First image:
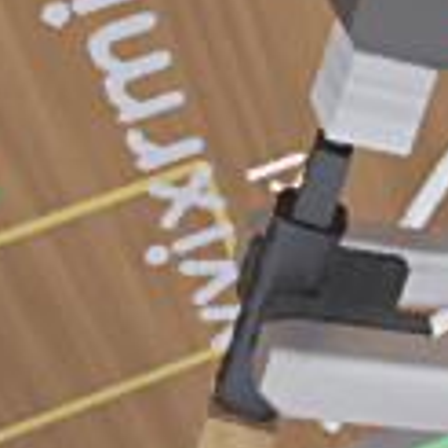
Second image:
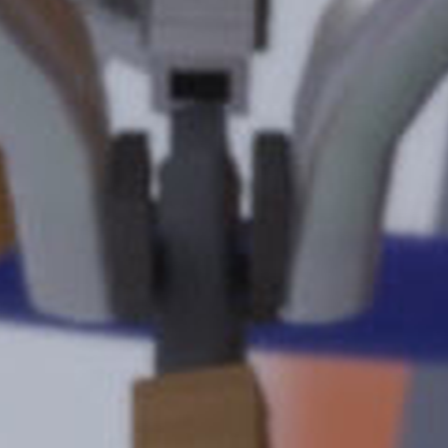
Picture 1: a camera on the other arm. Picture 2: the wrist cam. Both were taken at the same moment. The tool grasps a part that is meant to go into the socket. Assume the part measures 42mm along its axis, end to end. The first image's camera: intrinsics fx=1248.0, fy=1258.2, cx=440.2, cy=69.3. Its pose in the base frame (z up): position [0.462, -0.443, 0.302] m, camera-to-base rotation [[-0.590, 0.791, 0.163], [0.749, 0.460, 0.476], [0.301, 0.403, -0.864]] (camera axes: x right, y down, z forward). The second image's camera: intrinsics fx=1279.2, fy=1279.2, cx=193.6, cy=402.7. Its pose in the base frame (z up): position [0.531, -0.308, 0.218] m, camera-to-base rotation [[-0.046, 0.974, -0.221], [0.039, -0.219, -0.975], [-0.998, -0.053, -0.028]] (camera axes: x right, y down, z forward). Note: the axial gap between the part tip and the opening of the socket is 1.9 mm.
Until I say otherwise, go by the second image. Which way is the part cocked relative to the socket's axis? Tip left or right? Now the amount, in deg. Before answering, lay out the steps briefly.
Tip at [199, 116]
20 mm back along its center line: [201, 330]
If it were straight, that would be at [185, 331]
The difference has a component of 15.7 px right
At about 14.46 px/mm, that's 15.7 / 14.46 = 1.1 mm
Its tail end leans asin(1.1 / 20) = 3° that way, so its tip points left
=> 3° left
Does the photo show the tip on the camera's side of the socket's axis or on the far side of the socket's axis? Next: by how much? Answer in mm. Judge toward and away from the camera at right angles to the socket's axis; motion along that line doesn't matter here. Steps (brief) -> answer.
The second image: tip at [199, 116], socket at [199, 86]
The first image: tip at [335, 144], socket at [357, 125]
Let g be the gap along the axis, d the offset away from the second image's camera, and s the offset to the right in the second image
s ≈ 0.1 mm
In the second image it looks 2.3 mm out along the axis: 0.71 g + 0.7 d = 2.3
In the first image it looks -1.2 mm across the axis (right is positive): -0.93 d - 0.36 s = -1.2
Solving: g = 2.0 mm, d = 1.3 mm
=> 1.3 mm to the far side
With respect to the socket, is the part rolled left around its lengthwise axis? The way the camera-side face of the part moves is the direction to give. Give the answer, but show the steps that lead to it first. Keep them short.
Across its tip, its midline runs from [172, 121] to [226, 112]
Matched to the socket, that would run from [171, 117] to [226, 116]
So it's rolled about 13° left
=> yes
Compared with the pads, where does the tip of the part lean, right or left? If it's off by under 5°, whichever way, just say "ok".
ok
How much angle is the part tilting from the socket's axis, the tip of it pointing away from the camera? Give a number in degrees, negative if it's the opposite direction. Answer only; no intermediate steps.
1
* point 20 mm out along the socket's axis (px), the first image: [285, 338]
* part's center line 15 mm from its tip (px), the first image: [281, 299]
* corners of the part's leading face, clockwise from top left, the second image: [167, 107], [222, 98], [230, 125], [176, 134]
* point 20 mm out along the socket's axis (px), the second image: [186, 297]
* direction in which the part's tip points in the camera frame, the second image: [-0.01, -0.85, 0.52]
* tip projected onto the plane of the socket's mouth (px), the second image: [200, 98]
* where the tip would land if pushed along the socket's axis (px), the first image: [342, 122]
